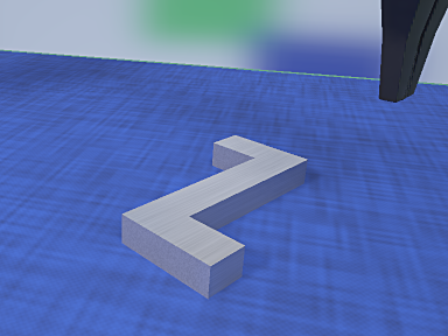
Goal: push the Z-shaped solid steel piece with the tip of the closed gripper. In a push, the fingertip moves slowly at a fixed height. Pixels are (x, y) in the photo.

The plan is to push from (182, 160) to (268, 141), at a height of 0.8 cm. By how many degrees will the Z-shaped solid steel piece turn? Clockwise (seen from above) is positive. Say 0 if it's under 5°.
25
